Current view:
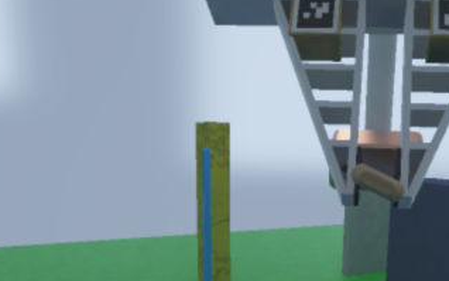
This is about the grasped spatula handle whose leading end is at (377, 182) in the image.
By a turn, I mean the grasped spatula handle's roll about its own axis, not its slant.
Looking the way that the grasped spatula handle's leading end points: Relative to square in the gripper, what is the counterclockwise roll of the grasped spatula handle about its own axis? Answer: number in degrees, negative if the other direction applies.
24

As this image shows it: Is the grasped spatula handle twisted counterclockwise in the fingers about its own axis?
No

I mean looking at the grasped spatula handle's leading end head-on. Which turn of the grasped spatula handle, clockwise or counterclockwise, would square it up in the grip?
Counterclockwise
